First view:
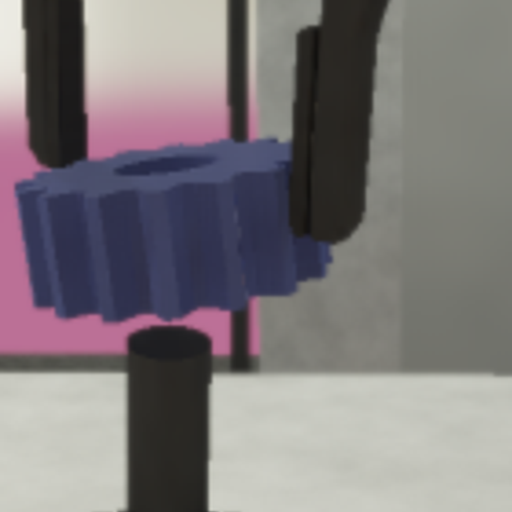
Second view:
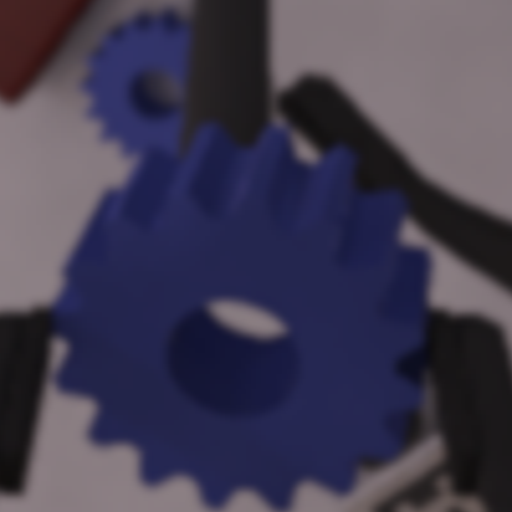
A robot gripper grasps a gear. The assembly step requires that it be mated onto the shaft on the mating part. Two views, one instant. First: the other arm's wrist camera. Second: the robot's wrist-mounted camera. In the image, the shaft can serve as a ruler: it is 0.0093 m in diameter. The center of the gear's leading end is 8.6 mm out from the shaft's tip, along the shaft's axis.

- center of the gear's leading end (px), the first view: (181, 277)
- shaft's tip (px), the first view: (168, 341)
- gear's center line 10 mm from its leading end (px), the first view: (168, 180)
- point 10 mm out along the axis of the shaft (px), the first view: (169, 253)
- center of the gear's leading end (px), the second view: (258, 281)
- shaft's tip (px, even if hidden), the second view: (224, 213)
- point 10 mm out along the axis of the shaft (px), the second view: (222, 274)
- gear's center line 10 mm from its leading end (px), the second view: (236, 349)
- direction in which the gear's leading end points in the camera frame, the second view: [0.15, -0.41, 0.90]
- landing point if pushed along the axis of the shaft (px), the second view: (258, 229)
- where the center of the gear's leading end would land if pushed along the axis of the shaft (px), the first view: (180, 354)

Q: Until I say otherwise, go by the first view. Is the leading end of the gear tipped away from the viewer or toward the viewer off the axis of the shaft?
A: toward

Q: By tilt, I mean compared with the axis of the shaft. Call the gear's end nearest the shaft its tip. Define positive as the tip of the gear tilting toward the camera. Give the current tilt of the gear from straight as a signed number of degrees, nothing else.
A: 6.7

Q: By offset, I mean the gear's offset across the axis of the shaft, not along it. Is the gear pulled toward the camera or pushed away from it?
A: pulled

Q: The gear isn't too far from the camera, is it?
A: No, it isn't.

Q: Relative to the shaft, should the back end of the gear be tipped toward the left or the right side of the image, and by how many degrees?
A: Toward the right side, 7.7 degrees
